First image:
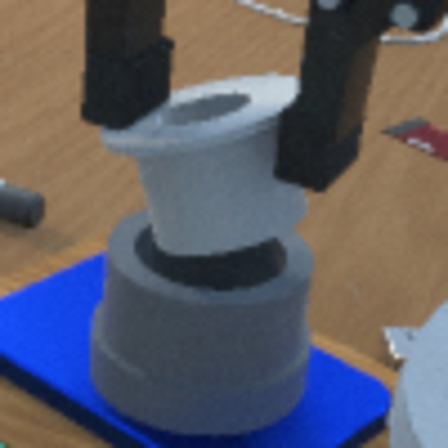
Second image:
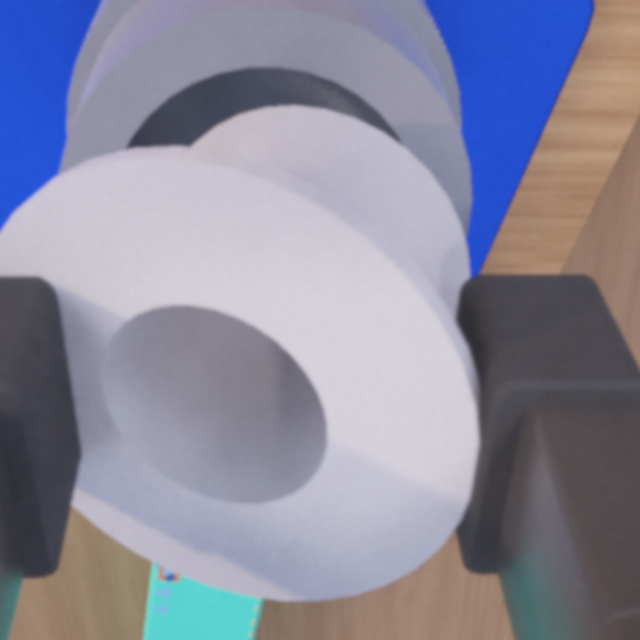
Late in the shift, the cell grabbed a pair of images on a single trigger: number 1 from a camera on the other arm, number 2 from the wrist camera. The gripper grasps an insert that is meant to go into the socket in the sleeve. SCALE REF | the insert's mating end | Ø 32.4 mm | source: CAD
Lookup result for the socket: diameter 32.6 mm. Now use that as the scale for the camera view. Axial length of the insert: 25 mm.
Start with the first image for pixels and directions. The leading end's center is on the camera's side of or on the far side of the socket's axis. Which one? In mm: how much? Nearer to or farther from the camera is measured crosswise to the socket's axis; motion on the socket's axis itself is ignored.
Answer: Camera's side, 2 mm

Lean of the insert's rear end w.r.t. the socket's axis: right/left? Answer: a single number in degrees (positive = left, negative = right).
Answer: 19

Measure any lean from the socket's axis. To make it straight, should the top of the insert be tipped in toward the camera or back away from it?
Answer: It should be tipped 9 degrees in toward the camera.

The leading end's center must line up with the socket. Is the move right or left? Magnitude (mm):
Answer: Left, 4 mm

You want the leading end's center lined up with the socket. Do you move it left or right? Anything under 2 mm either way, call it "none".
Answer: Left
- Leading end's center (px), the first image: (231, 223)
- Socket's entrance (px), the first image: (211, 250)
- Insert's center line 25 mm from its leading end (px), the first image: (204, 110)
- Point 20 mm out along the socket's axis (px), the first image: (220, 165)
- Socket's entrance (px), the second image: (265, 218)
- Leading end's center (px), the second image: (309, 262)
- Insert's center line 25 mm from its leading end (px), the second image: (213, 407)
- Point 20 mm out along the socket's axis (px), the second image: (267, 322)
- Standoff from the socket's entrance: 8 mm
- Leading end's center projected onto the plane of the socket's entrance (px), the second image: (306, 224)
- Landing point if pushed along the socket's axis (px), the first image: (228, 257)

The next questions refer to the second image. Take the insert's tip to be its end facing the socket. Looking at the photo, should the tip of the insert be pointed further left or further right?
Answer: It should be pointed further left.

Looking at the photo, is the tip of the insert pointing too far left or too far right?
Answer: It's pointing too far right.
